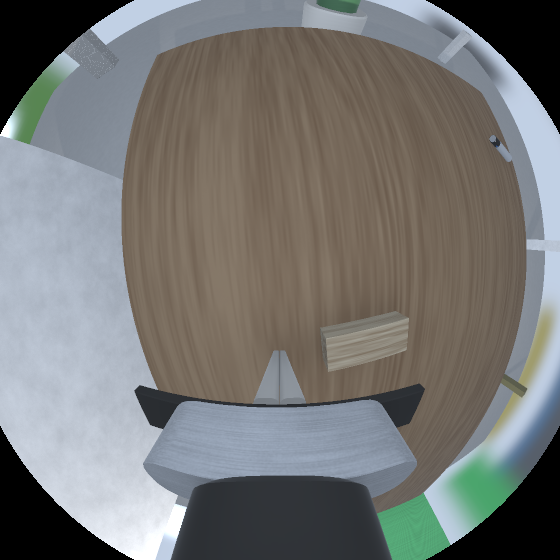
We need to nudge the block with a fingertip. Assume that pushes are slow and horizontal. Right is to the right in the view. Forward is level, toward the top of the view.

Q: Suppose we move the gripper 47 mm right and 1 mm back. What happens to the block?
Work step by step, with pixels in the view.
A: The push goes from (279, 355) to (345, 352).
In the view, it goes mostly right.
The center of mass is at (365, 340).
The push's line passes below the center of mass.
Pushing right, below the center of mass, turns it counterclockwise.
Answer: It slides, and turns counterclockwise by about 5° (seen from above).

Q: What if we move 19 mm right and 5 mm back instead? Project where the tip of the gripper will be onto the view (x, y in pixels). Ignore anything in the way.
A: (305, 360)
